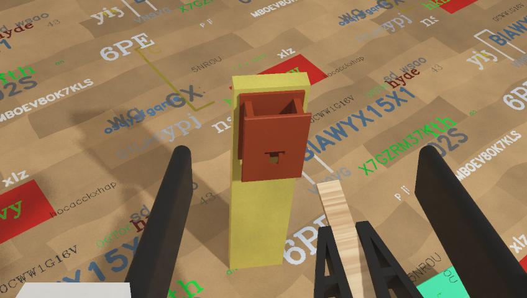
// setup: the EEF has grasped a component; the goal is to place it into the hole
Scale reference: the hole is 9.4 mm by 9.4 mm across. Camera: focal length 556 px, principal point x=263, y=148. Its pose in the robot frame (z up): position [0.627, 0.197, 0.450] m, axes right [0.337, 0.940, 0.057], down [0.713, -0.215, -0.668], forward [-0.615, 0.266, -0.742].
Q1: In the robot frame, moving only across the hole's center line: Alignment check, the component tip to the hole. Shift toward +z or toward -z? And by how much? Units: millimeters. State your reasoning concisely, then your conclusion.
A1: Move to the right ≈ -18.5 mm, along [0.19, 0.95, 0.25]
Move away from the viewer ≈ 13.8 mm, along [0.05, 0.25, -0.97]
z: -18.5 × 0.25 + 13.8 × -0.97 = -18.0 mm
Final answer: 18.0 mm -z

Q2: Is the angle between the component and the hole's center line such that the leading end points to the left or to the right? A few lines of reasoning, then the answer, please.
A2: Leading end at x=326, y=186
30 mm back along its center line: x=348, y=255
If it were straight, that would be at x=344, y=251
The difference has a component of 3.8 px to the right
At about 2.74 px/mm, that's 3.8 / 2.74 = 1.4 mm
Its rear end leans asin(1.4 / 30) = 3° that way, so its leading end points to the left
Final answer: left

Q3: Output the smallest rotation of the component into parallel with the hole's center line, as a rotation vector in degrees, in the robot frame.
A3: [-1, -7, -5]

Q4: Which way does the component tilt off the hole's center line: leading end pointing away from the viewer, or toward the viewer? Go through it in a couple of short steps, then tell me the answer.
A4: If it were straight, the component would be seen about 54° from end-on
It's seen about 63° from end-on
Its rear end leans 63 - 54 = 9° away from the viewer, so its leading end points toward the viewer
Final answer: toward

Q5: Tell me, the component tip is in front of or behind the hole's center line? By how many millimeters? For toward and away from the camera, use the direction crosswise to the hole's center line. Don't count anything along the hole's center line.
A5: 13.8 mm in front

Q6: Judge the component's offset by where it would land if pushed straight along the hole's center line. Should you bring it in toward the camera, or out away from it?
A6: Out away from it

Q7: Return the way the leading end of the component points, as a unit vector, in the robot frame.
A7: [-0.99, 0.11, 0.12]

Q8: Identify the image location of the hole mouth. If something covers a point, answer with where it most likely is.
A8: x=274, y=158

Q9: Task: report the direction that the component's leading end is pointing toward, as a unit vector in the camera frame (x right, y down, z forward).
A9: [-0.22, -0.81, 0.54]

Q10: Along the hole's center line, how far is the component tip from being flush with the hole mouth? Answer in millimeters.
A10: 32.0 mm

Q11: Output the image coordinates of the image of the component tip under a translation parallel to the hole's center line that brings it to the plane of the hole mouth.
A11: x=309, y=129

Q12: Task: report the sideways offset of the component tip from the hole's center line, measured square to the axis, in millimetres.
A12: 23.1
